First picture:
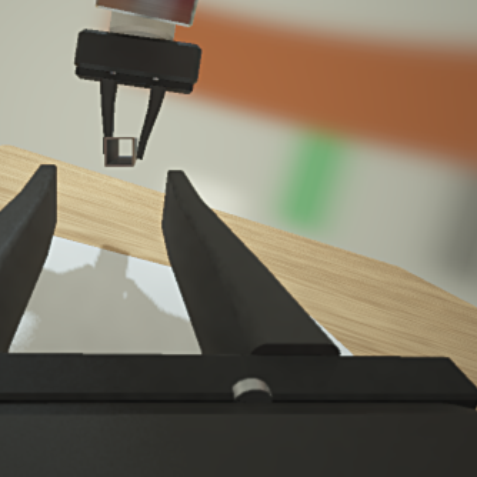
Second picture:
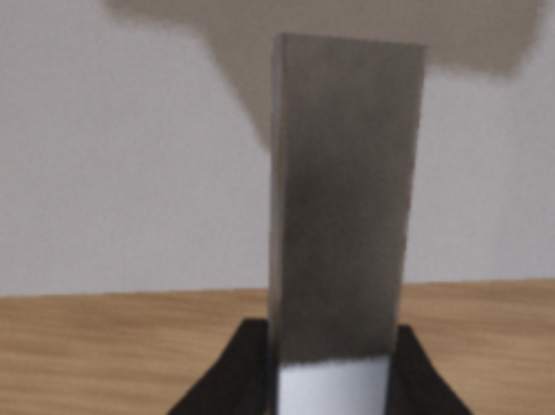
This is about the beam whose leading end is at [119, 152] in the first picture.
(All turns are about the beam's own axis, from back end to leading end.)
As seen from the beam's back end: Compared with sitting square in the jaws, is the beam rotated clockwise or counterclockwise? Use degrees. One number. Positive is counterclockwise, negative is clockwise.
-8.7

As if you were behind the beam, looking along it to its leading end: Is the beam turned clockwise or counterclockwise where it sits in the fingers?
Clockwise

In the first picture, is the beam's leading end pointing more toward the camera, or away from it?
Toward

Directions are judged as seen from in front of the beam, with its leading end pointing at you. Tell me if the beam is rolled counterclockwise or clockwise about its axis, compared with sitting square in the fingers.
Counterclockwise
